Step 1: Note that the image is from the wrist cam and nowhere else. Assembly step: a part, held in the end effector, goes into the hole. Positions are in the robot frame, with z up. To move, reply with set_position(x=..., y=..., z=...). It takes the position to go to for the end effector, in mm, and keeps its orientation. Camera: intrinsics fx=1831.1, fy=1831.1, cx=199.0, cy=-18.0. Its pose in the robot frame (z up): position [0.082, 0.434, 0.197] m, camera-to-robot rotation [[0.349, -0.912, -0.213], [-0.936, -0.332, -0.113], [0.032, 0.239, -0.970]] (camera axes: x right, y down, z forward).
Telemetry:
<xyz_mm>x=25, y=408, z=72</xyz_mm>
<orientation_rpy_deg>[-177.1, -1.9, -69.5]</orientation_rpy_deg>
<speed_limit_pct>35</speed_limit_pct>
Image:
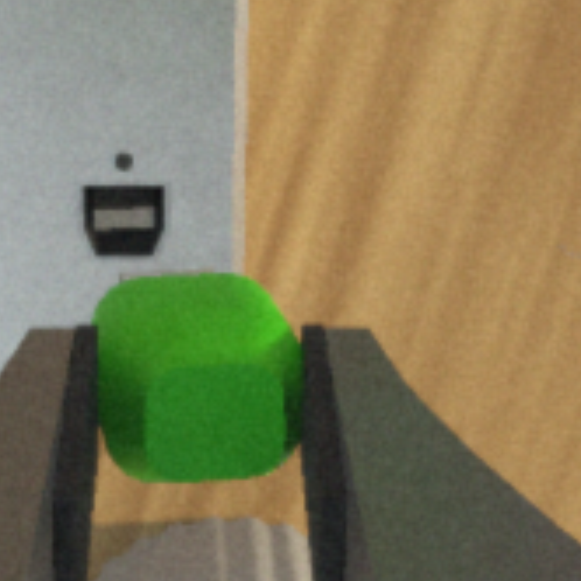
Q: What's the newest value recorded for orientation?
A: [-177.1, -1.9, -69.5]
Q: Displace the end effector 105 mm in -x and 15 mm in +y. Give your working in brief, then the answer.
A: Now at x=25, y=408, z=72
Move by x=-105, y=15, z=0
x: 25 - 105 = -80
y: 408 + 15 = 423
z: 72 + 0 = 72
So: set_position(x=-80, y=423, z=72)
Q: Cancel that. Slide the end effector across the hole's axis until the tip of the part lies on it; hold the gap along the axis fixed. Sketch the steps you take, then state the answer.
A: Now at x=25, y=408, z=72
Move by x=-8, y=1, z=0
x: 25 - 8 = 17
y: 408 + 1 = 409
z: 72 + 0 = 72
So: set_position(x=17, y=409, z=72)
